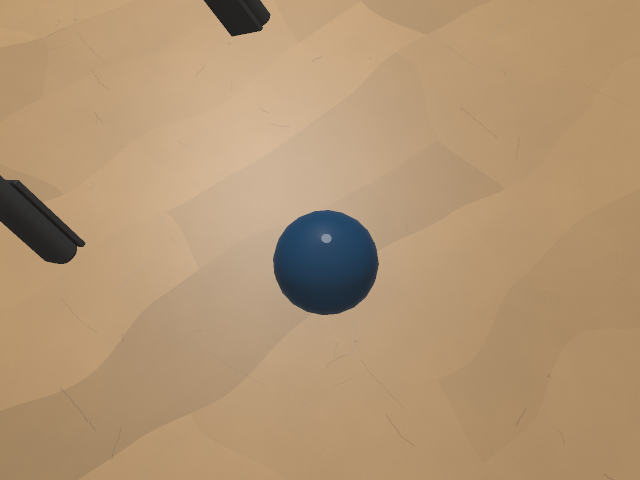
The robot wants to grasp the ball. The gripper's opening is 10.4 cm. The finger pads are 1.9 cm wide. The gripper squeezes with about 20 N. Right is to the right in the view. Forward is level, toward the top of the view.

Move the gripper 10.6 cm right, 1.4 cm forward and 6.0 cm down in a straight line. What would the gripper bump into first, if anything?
The ball
